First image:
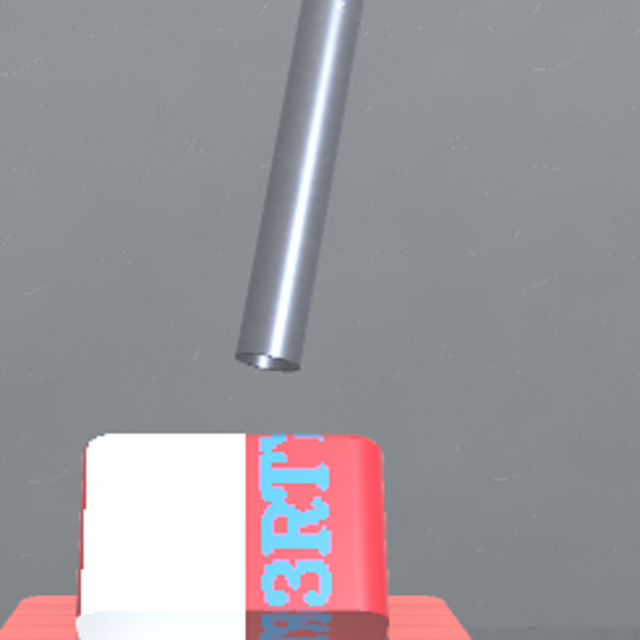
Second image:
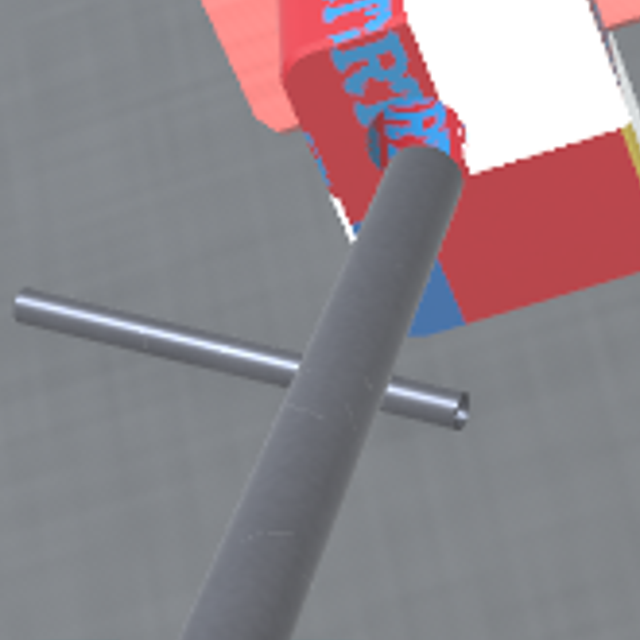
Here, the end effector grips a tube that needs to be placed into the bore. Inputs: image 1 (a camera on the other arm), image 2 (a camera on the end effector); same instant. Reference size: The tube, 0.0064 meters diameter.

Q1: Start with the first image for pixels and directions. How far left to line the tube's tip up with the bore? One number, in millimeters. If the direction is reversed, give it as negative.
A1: -1.0

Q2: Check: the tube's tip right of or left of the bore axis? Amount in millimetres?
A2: left, 1.0 mm

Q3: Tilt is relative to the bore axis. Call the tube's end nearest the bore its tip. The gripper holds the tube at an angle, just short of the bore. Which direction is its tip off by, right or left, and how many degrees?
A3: Left, 11 degrees

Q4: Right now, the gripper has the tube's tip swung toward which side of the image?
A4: Left

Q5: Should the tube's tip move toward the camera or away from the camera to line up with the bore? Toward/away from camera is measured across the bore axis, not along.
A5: away

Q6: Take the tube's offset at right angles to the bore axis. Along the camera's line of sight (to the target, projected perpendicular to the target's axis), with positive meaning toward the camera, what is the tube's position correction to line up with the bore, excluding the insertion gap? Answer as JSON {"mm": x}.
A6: {"mm": -3.4}

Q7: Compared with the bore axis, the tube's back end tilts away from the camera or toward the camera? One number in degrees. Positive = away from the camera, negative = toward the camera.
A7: -13

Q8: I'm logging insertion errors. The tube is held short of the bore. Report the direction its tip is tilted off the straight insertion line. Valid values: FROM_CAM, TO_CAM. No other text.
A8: FROM_CAM
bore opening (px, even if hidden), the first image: [279, 483]
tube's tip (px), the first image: [267, 362]
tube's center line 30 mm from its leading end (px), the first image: [320, 71]
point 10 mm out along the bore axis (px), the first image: [278, 385]
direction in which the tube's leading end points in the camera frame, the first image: [-0.18, 0.93, -0.31]
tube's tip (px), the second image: [424, 180]
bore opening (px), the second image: [416, 140]
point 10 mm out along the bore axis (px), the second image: [424, 208]
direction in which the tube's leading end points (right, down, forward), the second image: [0.24, -0.38, 0.89]
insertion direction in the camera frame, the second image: [-0.01, -0.52, 0.85]
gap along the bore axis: 10.9 mm
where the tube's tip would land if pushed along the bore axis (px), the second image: [415, 106]
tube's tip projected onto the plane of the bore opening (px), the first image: [268, 470]
